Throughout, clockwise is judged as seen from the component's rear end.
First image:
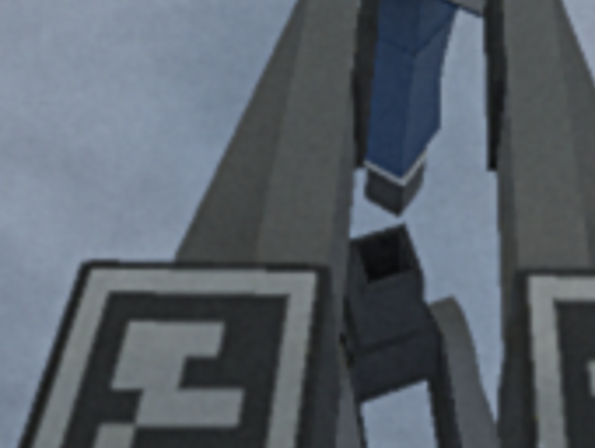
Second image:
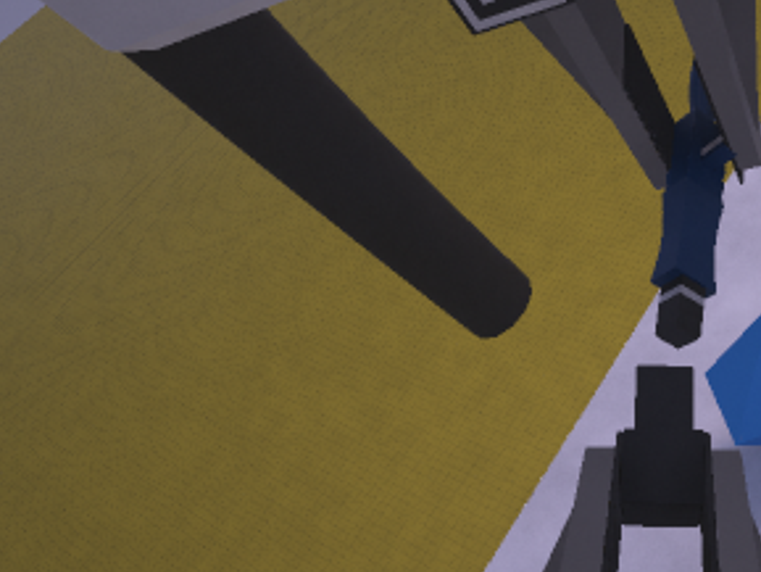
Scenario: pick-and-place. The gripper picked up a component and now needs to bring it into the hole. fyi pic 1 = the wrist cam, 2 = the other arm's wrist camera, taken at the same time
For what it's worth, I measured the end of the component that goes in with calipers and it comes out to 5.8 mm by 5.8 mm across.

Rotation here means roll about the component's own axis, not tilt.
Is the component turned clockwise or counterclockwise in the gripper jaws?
clockwise
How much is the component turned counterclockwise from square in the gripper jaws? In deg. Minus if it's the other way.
-29
